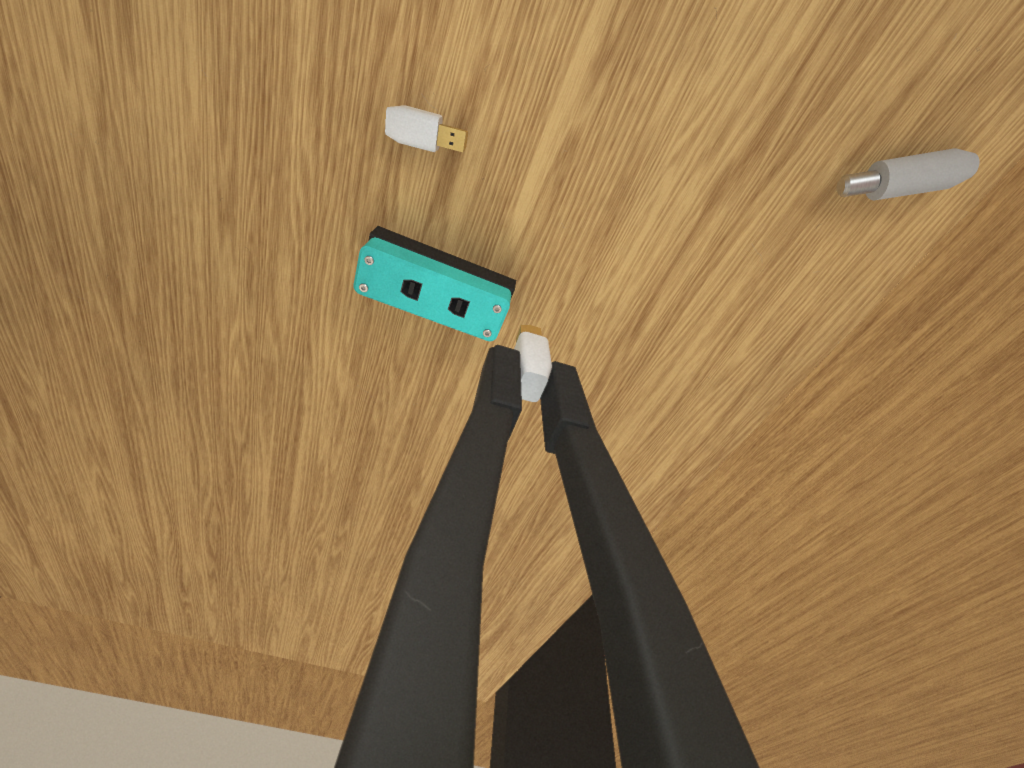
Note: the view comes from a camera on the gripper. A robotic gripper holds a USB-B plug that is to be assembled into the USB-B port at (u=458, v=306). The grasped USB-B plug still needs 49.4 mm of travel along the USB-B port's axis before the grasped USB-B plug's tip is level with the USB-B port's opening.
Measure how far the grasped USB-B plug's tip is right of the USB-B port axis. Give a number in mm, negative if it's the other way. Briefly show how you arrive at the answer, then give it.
Tip at (527, 334), USB-B port at (458, 306)
Gap along the axis ≈ 49.4 mm
Pushed straight in, it lands at (531, 281)
Its miss has a component of 65.3 px right
Scale that way ≈ 2.12 px/mm
Offset = 65.3 / 2.12 = 30.8 mm
So: 30.8
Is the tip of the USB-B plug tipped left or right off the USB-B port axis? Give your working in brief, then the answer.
Tip at (527, 334)
30 mm back along its center line: (530, 379)
If it were straight, that would be at (524, 381)
The difference has a component of 5.4 px right
At about 3.18 px/mm, that's 5.4 / 3.18 = 1.7 mm
Its rear end leans asin(1.7 / 30) = 3° that way, so its tip points left
So: left
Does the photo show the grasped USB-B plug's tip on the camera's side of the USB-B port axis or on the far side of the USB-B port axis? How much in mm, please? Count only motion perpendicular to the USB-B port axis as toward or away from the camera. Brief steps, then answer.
Tip at (527, 334), USB-B port at (458, 306)
Gap along the axis ≈ 49.4 mm
Pushed straight in, it lands at (531, 281)
Its miss has a component of 41.8 px towards the camera
Scale that way ≈ 1.94 px/mm
Offset = 41.8 / 1.94 = 21.5 mm
So: camera's side, 21.5 mm
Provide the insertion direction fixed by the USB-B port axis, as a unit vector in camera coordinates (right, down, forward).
[0.06, -0.58, 0.82]
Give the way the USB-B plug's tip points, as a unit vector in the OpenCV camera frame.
[0.00, -0.56, 0.83]
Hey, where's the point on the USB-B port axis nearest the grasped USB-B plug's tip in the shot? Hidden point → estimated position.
(437, 362)
